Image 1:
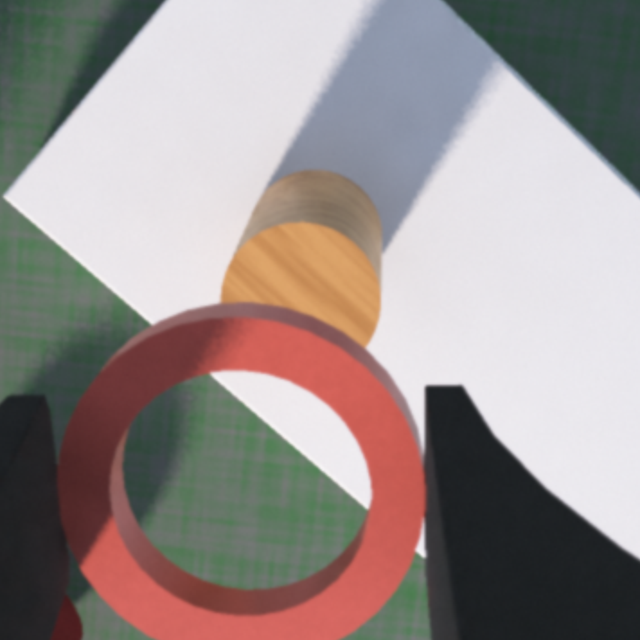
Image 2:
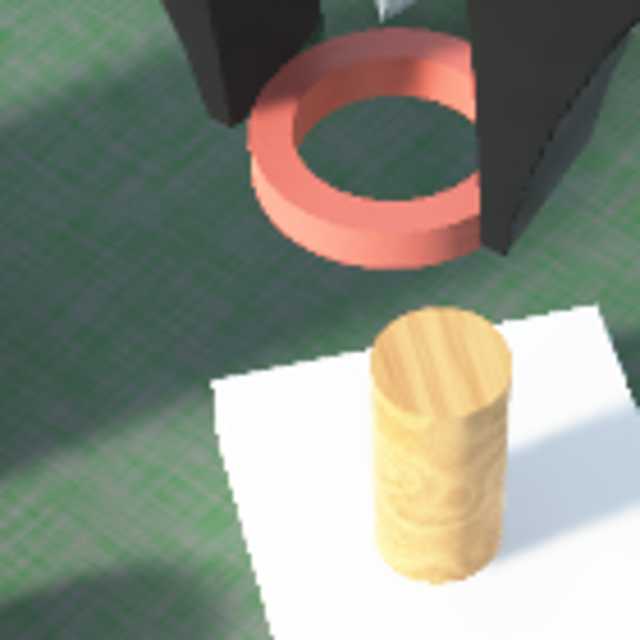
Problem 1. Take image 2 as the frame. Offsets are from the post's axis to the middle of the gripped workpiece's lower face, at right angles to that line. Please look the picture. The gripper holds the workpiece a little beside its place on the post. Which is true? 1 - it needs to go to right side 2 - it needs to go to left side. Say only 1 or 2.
1
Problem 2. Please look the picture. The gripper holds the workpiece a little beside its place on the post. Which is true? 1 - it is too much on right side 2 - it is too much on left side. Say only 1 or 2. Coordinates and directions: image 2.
2
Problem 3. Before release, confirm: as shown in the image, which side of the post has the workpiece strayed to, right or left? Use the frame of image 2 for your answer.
Left
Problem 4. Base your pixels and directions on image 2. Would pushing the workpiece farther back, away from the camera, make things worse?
No
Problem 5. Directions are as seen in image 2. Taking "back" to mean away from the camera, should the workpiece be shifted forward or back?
back
